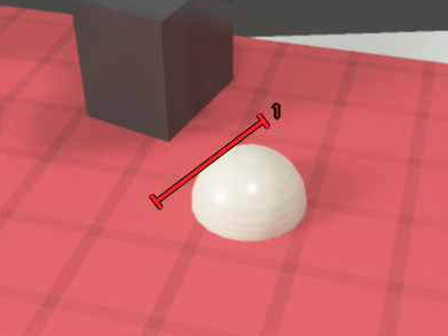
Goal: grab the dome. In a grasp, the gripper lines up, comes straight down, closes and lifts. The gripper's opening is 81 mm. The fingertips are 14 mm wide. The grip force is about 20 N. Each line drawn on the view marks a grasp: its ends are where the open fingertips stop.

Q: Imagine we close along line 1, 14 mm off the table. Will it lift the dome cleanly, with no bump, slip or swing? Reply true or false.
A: false
